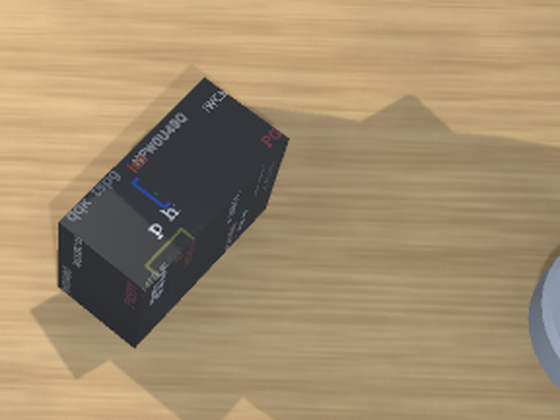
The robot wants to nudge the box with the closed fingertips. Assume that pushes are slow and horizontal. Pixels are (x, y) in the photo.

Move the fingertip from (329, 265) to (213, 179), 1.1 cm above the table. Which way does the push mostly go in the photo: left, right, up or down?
left

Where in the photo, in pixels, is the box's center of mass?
(168, 214)

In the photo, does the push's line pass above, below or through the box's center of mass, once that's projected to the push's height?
Above it

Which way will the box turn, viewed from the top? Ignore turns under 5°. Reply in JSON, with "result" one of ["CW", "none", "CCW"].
{"result": "CCW"}
